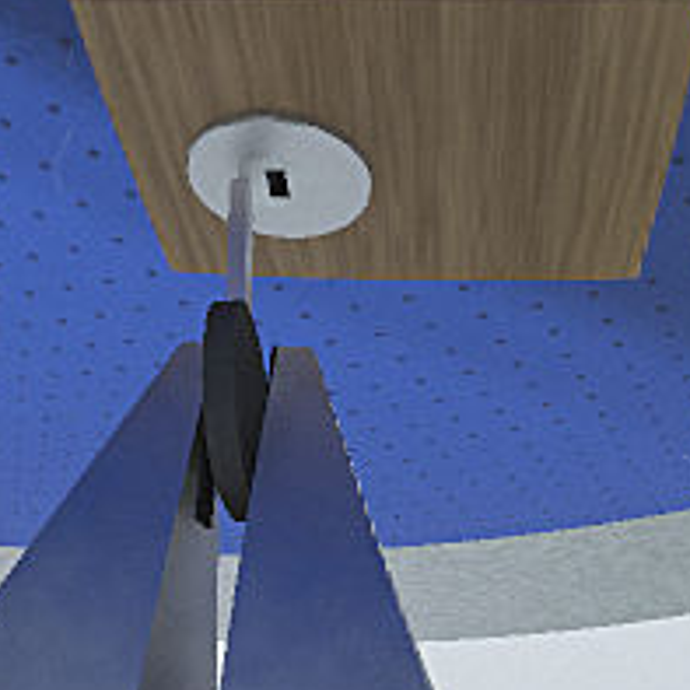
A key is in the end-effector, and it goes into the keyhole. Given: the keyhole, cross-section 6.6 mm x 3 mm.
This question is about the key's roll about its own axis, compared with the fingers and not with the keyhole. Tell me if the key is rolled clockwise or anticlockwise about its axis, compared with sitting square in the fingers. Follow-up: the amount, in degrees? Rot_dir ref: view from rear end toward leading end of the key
Unclear from this view: somewhere between 24° clockwise and 8° anticlockwise. A closer look or another angle would help.
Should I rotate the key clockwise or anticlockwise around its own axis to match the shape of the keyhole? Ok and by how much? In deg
Can't tell exactly from this view: somewhere between 20° clockwise and 13° anticlockwise. A closer look or another angle would help.
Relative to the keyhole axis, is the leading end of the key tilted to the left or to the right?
left
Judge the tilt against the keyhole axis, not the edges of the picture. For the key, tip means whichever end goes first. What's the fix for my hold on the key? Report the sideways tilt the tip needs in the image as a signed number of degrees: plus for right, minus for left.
8°
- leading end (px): (242, 181)
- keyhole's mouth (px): (277, 183)
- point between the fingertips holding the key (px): (251, 350)
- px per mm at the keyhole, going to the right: 6.7
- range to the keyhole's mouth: 13.6 cm
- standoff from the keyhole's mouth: 1.0 mm
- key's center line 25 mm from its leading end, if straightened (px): (213, 328)
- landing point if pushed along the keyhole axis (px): (243, 176)
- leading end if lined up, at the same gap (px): (276, 188)
